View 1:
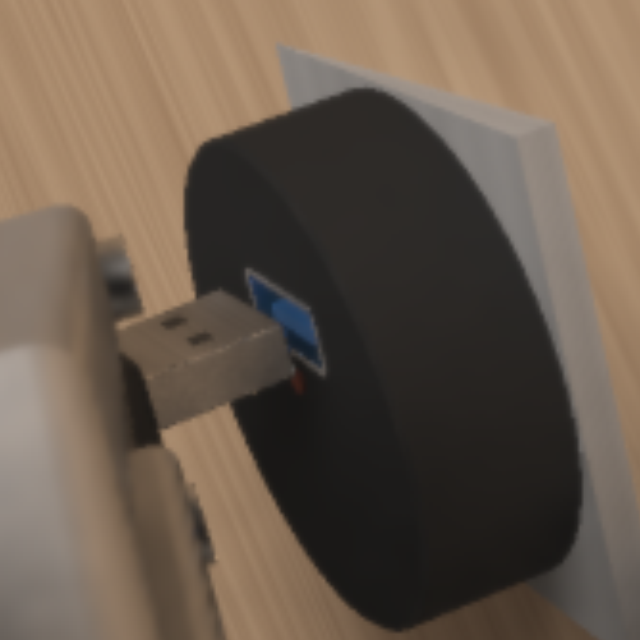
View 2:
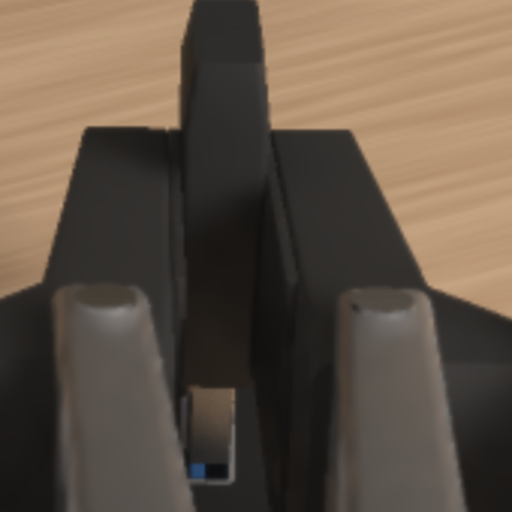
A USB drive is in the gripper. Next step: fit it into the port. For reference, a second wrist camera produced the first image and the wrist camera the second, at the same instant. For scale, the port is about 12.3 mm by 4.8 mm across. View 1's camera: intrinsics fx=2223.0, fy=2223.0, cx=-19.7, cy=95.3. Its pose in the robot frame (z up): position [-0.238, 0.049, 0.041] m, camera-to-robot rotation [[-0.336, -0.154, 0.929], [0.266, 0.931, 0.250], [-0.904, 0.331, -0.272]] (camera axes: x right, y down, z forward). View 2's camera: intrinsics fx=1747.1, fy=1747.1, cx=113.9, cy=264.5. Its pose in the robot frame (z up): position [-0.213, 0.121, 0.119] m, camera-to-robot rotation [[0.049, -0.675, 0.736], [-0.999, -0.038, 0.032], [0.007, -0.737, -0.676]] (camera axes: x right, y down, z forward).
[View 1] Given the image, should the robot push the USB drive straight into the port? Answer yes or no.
Yes. It's lined up and straight, so guide it straight in.
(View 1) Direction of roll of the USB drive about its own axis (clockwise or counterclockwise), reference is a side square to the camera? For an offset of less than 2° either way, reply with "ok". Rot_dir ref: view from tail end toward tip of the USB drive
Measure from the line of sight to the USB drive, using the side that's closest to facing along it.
Clockwise
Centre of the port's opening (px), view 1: (285, 320)
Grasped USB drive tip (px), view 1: (258, 330)
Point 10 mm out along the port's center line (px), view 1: (170, 363)
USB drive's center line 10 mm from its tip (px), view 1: (144, 376)
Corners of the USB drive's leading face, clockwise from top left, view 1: (221, 287), (283, 322), (298, 376), (235, 338)
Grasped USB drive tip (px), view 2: (207, 424)
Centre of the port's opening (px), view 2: (206, 439)
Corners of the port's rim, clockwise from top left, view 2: (185, 399), (228, 401), (229, 480), (183, 479)
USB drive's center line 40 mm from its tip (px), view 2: (222, 120)
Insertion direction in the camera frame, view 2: [-0.01, 0.78, 0.62]
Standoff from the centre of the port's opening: 2.3 mm
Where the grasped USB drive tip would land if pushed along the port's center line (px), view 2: (206, 439)
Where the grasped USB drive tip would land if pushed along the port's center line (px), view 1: (285, 320)
